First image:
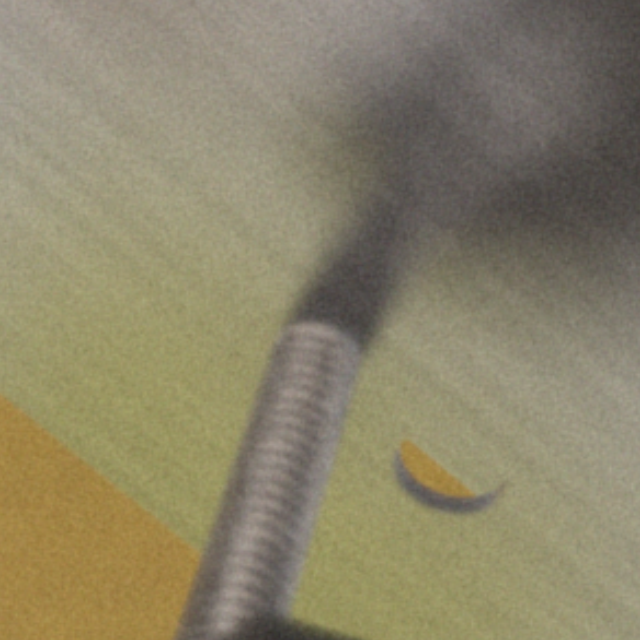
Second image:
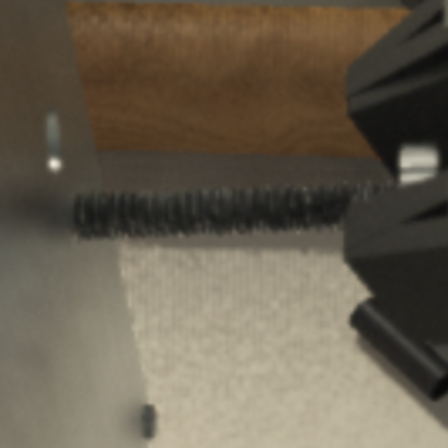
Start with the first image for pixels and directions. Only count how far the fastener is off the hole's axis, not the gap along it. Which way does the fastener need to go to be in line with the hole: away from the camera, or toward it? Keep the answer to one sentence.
It needs to go away from the camera.
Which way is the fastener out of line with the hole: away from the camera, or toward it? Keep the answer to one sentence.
It is out of line toward the camera.
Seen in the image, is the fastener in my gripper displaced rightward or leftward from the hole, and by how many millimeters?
Leftward, 9.1 mm
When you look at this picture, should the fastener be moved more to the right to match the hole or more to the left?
right
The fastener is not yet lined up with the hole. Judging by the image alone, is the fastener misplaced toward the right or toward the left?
Toward the left
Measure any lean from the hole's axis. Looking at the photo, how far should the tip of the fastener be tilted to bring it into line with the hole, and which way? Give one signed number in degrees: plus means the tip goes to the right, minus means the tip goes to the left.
4°
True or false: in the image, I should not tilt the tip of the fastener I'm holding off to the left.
True
